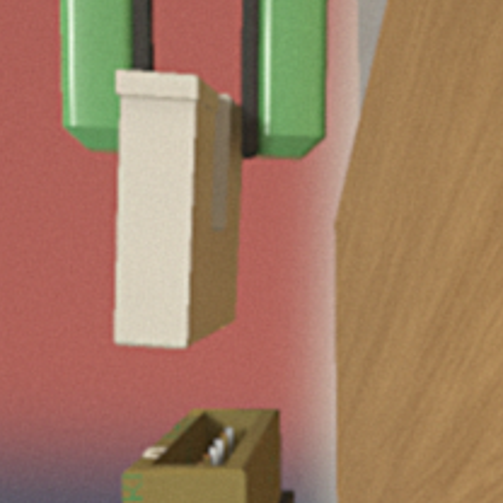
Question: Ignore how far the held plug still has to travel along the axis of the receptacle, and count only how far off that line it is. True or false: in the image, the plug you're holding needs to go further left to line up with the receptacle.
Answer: False

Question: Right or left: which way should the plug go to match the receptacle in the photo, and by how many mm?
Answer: Right, 2.9 mm

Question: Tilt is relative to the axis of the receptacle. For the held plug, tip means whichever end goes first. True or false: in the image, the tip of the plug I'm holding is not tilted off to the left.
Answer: False

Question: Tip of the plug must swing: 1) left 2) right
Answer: 2
